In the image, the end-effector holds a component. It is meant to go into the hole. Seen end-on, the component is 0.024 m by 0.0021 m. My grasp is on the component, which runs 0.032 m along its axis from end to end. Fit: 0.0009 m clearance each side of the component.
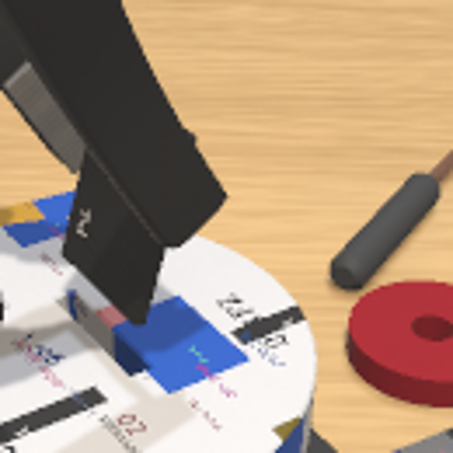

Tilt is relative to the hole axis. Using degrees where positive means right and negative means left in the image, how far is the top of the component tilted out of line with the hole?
16°

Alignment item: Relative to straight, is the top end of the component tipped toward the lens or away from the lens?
The top end is tipped 8° away from the lens.

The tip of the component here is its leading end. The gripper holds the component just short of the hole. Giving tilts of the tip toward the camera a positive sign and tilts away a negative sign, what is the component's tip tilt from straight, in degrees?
+8°

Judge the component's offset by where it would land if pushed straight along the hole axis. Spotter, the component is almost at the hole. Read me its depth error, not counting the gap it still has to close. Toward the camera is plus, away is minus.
+1.9 mm

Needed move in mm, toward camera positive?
-1.9 mm

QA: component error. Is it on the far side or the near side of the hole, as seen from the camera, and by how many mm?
Near side, 1.9 mm
